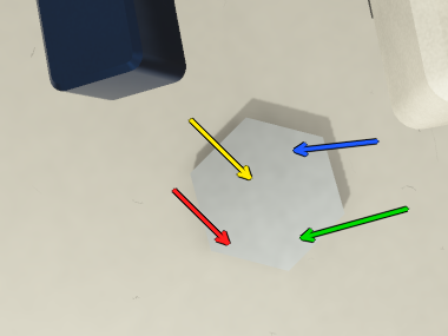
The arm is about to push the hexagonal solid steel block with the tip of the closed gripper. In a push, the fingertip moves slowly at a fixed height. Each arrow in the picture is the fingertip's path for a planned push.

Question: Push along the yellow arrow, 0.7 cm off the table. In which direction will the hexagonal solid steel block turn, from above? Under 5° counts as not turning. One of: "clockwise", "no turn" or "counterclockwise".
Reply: no turn
